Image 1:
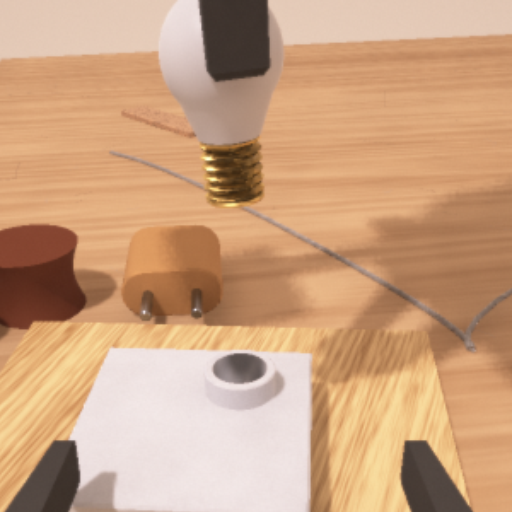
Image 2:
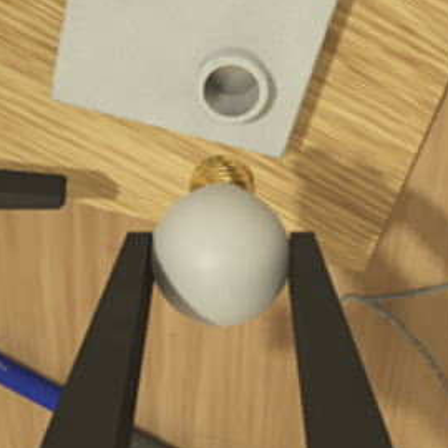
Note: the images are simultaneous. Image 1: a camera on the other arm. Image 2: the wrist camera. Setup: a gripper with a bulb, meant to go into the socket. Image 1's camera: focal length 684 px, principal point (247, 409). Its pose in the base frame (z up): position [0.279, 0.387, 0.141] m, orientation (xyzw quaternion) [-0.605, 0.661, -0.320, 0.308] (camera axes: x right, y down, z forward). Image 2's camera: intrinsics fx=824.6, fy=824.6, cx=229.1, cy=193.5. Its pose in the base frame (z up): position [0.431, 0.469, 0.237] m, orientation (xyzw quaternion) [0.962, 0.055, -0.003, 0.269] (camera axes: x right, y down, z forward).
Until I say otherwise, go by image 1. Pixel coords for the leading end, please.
(235, 198)

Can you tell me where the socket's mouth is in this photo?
(239, 368)

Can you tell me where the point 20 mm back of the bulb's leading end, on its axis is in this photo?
(226, 106)

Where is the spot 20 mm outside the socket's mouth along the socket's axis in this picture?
(237, 302)

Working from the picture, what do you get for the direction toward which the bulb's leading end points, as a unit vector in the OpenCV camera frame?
[0.09, 0.81, 0.59]

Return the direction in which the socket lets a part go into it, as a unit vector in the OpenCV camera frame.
[0.02, 0.80, 0.61]

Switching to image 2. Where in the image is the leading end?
(222, 182)

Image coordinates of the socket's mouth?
(231, 91)

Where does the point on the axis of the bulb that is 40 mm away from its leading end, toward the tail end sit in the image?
(220, 287)

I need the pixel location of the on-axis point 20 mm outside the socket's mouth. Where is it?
(228, 125)

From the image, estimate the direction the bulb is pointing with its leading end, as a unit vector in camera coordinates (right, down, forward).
[0.00, -0.46, 0.89]

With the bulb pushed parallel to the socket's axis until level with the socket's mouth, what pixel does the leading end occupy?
(229, 92)

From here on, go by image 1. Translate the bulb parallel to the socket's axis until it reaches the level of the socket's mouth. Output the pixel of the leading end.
(240, 368)

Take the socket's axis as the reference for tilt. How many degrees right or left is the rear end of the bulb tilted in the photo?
4° left.

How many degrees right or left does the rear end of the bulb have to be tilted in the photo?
4° right.

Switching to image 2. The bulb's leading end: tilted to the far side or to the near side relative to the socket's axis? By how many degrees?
Far side, 4°
